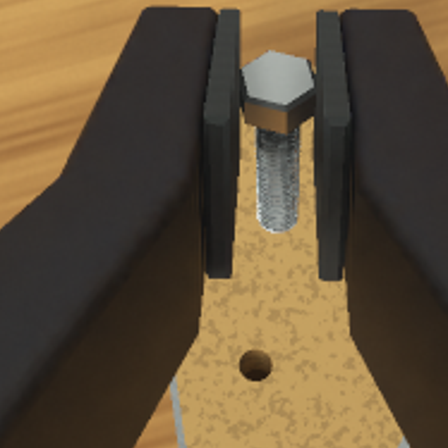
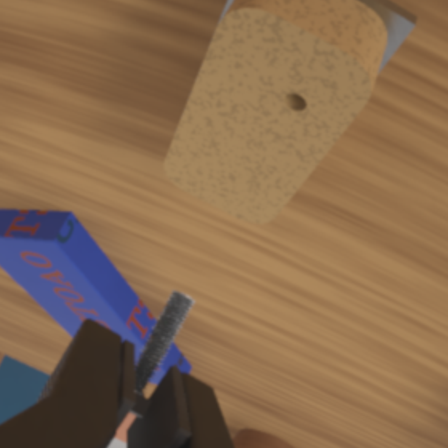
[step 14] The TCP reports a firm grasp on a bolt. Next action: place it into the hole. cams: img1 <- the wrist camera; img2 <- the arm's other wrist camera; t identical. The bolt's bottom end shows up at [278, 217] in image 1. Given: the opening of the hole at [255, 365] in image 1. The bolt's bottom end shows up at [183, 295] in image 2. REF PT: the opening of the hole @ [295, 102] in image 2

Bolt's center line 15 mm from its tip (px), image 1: [277, 113]
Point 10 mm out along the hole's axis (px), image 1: [254, 346]
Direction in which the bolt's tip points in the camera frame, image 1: [0.00, 0.68, 0.73]
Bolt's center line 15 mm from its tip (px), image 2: [137, 382]
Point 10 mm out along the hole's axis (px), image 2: [279, 138]
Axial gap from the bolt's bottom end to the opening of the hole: 44 mm
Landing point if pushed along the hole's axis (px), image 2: [273, 105]
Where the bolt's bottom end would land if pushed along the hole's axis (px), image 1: [275, 336]
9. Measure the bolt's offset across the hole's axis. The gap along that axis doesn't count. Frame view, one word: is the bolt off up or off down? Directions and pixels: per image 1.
up
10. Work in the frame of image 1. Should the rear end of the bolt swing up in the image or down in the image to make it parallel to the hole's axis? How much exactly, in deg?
Down, 15.1°
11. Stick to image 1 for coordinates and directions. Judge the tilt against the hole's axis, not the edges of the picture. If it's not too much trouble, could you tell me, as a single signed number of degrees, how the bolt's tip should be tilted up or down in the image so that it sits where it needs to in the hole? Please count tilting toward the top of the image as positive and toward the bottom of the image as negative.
+15.1°
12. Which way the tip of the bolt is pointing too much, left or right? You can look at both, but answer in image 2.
It points too much to the right.
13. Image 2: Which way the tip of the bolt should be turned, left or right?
It should be turned to the left.
